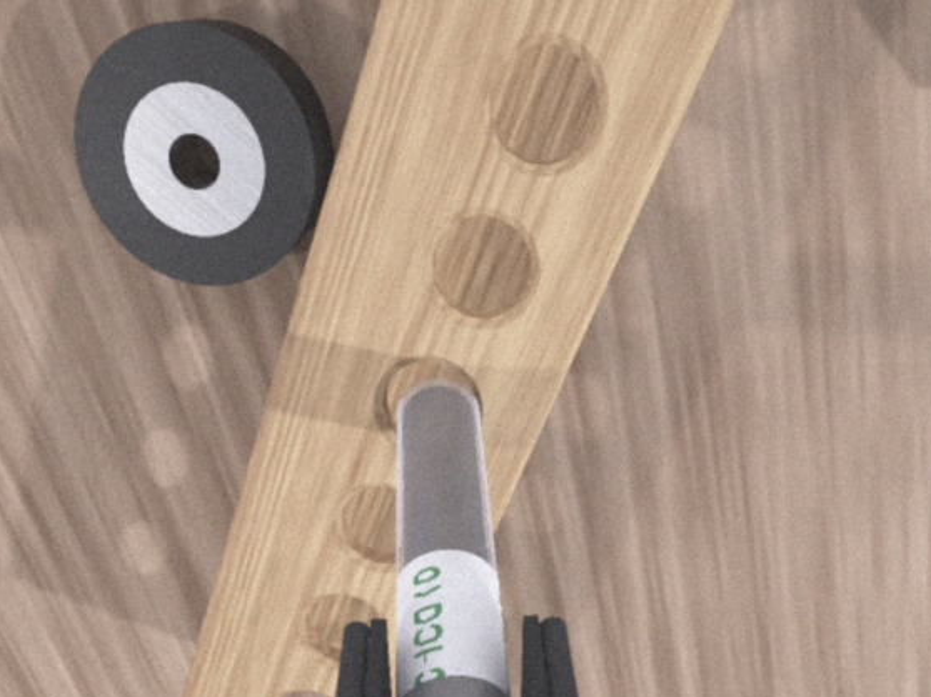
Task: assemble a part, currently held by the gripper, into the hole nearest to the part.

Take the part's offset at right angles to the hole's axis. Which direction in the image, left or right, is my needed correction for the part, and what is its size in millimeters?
Left, 1 mm
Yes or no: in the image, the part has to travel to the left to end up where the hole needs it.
Yes
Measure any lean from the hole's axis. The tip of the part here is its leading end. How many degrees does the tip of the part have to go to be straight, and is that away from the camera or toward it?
8°, away from the camera
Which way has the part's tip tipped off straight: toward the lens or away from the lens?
Toward the lens, by 8°.
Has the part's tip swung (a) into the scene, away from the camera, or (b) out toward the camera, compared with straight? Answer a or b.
b
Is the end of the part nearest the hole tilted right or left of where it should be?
left
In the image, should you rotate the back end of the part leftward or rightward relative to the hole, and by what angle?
Leftward, 11°
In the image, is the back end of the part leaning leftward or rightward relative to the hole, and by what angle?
Rightward, 11°
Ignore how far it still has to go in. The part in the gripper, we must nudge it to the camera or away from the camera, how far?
Away from the camera, 1 mm.
